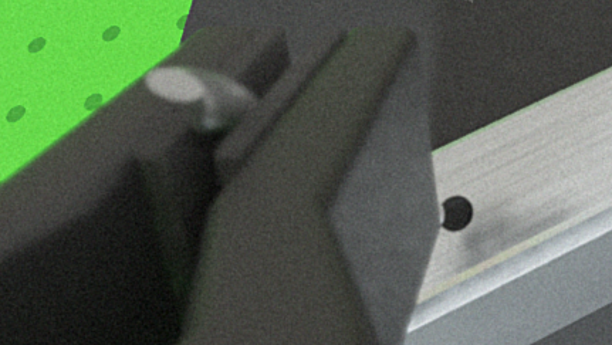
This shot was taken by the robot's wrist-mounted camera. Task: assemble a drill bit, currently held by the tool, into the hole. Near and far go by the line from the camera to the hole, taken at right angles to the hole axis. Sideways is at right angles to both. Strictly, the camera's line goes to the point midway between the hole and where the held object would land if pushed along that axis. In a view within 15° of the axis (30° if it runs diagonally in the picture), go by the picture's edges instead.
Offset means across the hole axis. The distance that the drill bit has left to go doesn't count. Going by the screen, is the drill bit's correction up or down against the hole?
The correction is up on the screen.
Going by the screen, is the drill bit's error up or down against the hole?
The error is down on the screen.
